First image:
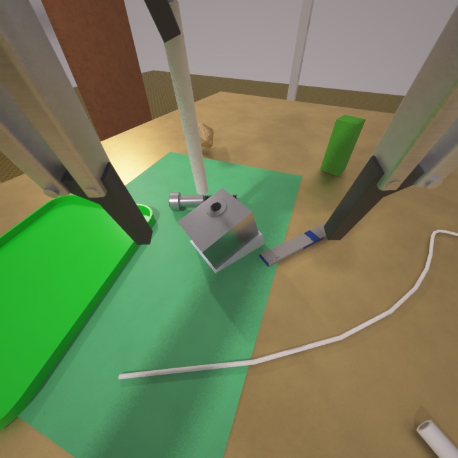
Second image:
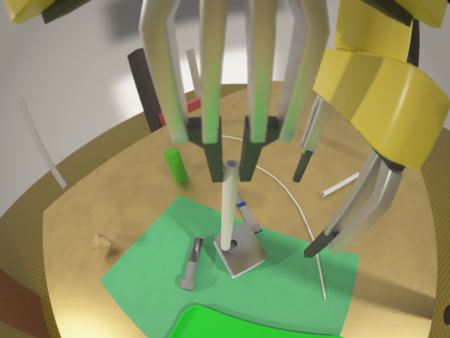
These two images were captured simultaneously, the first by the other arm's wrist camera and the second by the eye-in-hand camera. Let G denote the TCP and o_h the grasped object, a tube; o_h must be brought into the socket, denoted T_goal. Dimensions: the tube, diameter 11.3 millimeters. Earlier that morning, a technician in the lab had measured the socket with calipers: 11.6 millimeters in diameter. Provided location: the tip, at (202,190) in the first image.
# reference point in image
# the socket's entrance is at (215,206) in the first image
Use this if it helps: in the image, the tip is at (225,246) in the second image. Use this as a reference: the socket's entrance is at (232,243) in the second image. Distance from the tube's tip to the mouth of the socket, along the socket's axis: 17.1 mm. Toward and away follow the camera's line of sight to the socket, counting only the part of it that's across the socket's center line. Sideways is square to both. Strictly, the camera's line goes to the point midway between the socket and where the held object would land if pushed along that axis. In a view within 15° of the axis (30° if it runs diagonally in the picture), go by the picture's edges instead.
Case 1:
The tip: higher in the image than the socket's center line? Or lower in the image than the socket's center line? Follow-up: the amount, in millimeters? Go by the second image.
7 mm lower

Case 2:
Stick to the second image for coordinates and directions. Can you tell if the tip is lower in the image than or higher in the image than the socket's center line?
Lower

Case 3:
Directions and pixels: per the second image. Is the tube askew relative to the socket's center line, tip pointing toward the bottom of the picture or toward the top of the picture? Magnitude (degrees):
13.3° down

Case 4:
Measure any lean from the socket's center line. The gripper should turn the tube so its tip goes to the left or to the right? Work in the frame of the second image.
So the tip goes to the right.

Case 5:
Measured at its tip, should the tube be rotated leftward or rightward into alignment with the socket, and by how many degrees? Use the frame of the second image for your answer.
Rightward, 2.1°
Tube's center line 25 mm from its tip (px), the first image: (198,170)
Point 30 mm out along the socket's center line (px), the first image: (205,185)
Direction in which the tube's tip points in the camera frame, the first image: [0.03, 0.57, 0.82]
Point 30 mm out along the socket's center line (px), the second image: (233,238)
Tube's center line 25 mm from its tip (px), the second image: (226,237)
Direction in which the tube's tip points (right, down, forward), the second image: [-0.03, 0.75, 0.66]
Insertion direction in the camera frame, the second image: [0.01, 0.58, 0.81]
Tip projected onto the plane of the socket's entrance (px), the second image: (225,248)
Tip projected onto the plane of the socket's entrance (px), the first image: (208,201)

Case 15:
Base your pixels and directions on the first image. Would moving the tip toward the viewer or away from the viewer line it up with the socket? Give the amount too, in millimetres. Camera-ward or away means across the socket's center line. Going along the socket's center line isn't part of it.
11 mm toward

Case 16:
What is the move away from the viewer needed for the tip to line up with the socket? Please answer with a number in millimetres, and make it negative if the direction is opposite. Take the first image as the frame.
-11
